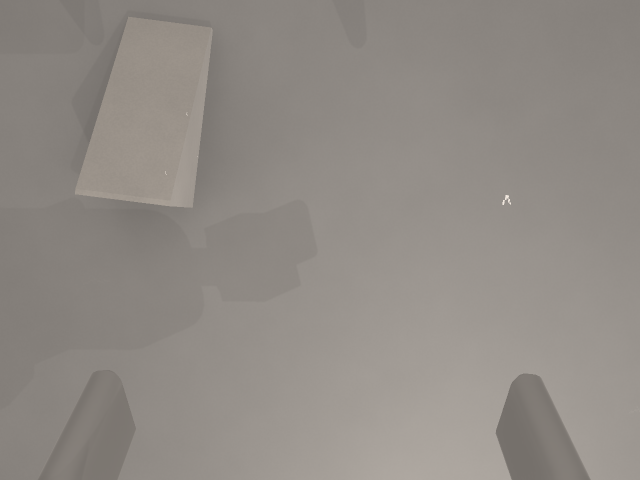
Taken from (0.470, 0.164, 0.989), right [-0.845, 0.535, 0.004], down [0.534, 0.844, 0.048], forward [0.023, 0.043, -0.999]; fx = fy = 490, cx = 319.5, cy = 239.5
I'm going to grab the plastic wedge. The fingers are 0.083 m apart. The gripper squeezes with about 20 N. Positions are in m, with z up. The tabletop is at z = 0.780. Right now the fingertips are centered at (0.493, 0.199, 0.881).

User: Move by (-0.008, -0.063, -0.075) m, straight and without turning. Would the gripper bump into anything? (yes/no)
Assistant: yes

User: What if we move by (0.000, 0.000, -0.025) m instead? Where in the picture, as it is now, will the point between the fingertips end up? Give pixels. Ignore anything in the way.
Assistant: (316, 367)

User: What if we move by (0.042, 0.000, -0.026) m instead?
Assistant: (188, 446)

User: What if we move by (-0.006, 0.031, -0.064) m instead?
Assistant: (377, 397)

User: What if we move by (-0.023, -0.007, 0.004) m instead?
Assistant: (390, 322)

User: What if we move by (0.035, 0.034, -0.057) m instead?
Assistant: (284, 475)

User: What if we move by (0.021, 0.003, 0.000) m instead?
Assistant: (243, 460)

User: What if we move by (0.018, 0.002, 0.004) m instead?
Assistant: (253, 459)
